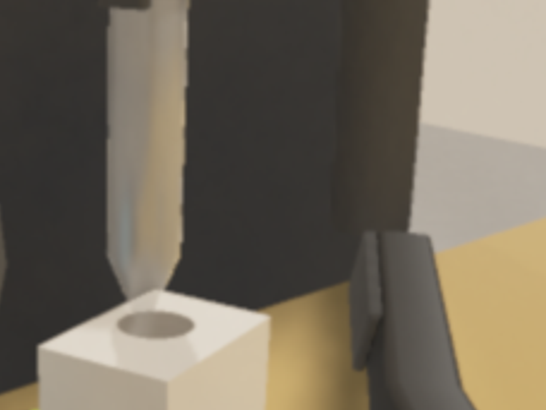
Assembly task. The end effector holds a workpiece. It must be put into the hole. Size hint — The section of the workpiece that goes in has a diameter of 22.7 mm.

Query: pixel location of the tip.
(142, 314)
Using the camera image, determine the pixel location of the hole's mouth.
(156, 324)
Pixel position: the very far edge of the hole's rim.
(156, 310)
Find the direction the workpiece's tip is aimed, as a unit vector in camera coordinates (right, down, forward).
[-0.06, 0.96, 0.28]
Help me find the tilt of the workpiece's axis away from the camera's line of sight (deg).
69.2
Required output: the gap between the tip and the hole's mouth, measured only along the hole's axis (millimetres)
1.5
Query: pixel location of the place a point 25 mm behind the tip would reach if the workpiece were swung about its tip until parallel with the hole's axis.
(143, 239)
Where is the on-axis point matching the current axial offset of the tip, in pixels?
(156, 319)
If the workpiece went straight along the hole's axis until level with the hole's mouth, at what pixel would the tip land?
(142, 318)
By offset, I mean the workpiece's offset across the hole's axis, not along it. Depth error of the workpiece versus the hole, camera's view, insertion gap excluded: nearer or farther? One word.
farther
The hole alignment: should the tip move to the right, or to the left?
right
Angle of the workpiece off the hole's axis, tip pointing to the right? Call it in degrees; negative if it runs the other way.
0.0
